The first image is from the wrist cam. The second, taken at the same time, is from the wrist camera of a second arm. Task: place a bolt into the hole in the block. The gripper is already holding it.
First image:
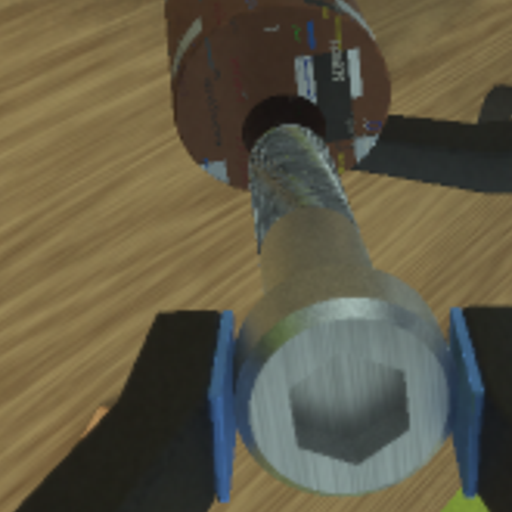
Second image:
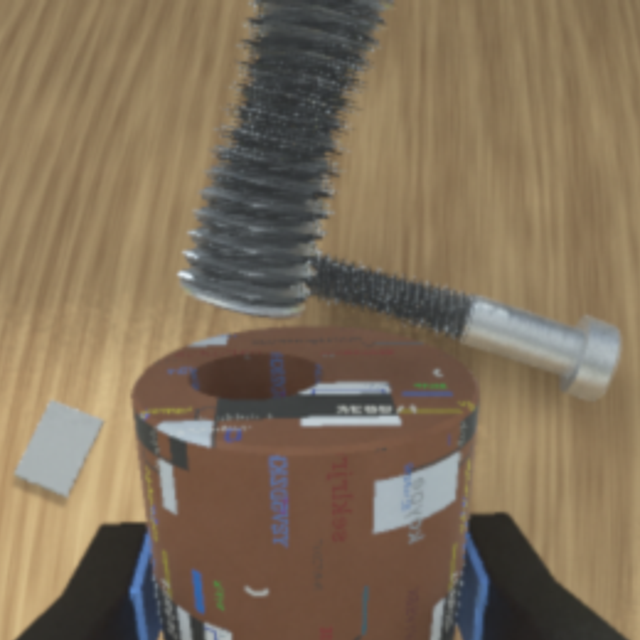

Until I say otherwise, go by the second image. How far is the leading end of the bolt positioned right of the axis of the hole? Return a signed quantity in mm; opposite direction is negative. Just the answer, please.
-1.7

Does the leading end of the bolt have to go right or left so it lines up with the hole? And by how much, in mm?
1.7 mm right

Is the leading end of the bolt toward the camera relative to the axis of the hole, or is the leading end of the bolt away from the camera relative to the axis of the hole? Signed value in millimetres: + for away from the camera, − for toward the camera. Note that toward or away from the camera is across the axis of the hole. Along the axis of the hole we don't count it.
0.8

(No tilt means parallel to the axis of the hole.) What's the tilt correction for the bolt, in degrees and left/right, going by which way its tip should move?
16° right

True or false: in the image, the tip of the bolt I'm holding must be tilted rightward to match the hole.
True
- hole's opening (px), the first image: (284, 131)
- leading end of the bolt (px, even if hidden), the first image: (288, 163)
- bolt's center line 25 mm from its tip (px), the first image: (296, 194)
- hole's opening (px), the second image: (255, 374)
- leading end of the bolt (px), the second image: (241, 298)
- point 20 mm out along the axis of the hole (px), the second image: (250, 248)
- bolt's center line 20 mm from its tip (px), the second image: (274, 170)
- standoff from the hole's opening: 12.2 mm
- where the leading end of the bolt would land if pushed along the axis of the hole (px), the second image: (244, 373)
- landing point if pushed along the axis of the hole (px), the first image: (282, 137)
